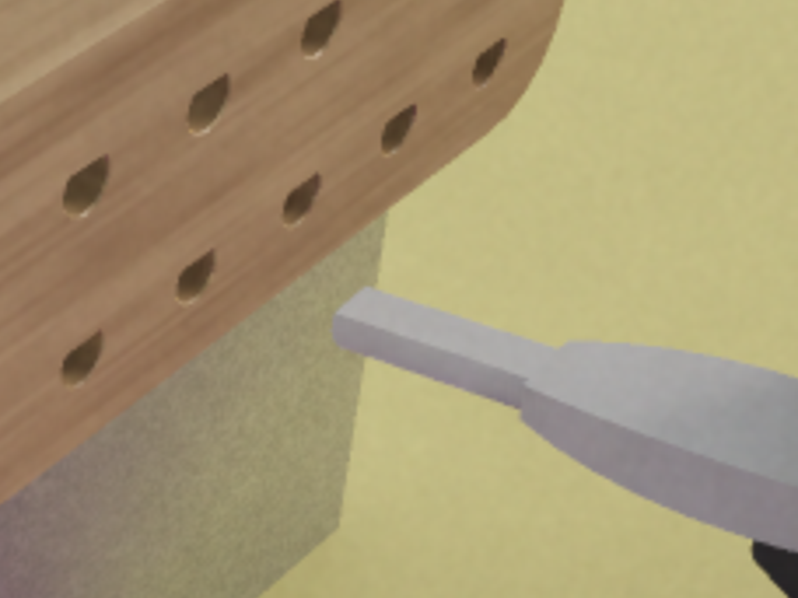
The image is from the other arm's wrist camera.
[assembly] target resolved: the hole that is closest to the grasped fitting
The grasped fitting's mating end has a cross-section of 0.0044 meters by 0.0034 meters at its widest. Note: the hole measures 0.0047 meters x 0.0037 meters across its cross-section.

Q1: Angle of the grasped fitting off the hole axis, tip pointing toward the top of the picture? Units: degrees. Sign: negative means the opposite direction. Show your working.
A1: Tip at [349, 314]
30 mm back along its center line: [795, 465]
If it were straight, that would be at [774, 523]
The difference has a component of 61.0 px toward the top of the picture
At about 17.93 px/mm, that's 61.0 / 17.93 = 3.4 mm
Its tail end leans asin(3.4 / 30) = 7° that way, so its tip points toward the bottom of the picture
Answer: -7

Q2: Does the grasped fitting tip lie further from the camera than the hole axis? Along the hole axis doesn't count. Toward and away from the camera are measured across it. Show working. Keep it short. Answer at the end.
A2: Tip at [349, 314], hole at [87, 184]
Gap along the axis ≈ 20.4 mm
Pushed straight in, it lands at [112, 198]
Its miss has a component of 29.3 px further from the camera
Scale that way ≈ 7.45 px/mm
Offset = 29.3 / 7.45 = 3.9 mm
Answer: Yes

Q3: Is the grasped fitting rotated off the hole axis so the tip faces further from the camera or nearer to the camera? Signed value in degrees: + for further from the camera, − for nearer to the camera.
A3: 4

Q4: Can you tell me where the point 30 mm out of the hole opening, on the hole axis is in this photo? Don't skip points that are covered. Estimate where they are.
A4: [456, 365]
